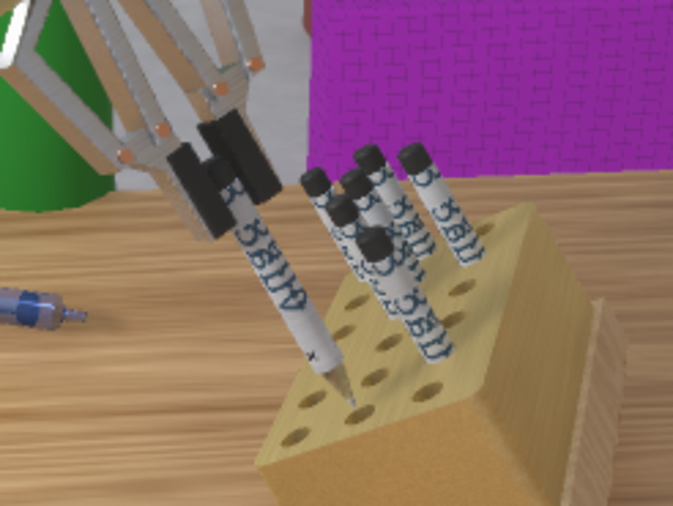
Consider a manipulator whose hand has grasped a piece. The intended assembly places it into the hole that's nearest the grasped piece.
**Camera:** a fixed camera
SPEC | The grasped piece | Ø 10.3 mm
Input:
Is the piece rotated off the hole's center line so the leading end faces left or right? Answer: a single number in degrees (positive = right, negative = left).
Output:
0
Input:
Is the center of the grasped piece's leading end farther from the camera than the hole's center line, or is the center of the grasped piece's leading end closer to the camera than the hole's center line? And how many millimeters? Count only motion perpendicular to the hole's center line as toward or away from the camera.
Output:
Hard to tell from this view: probably between 3.0 mm closer and 7.0 mm farther. I'd look again from closer, or from another side.
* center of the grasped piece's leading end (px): (355, 407)
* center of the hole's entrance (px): (360, 415)
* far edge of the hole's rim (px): (356, 409)
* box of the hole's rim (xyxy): [344, 405, 375, 425]
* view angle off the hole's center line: 68 degrees
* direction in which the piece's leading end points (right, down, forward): [0.52, 0.85, 0.07]
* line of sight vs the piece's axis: 69 degrees
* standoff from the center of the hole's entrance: 2.9 mm
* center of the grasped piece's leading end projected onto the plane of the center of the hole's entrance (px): (360, 415)
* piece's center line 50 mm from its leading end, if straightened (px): (275, 273)
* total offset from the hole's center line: 0.0 mm
